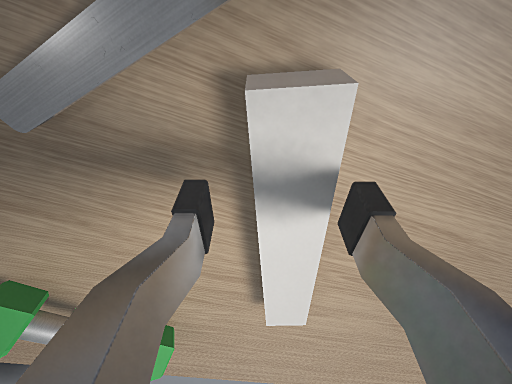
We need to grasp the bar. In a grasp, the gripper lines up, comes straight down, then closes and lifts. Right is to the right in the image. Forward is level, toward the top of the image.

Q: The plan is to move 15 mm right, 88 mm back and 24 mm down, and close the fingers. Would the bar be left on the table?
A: No.

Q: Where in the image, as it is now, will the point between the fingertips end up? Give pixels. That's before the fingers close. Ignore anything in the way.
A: (287, 264)

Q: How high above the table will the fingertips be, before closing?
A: 6 mm

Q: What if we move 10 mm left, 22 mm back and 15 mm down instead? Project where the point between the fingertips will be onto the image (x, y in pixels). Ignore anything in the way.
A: (254, 213)

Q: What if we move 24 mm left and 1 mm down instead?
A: (224, 201)

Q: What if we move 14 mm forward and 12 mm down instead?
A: (277, 162)

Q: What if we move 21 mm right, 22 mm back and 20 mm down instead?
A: (309, 207)

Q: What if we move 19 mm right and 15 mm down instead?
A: (315, 182)

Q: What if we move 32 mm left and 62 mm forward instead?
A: (169, 30)
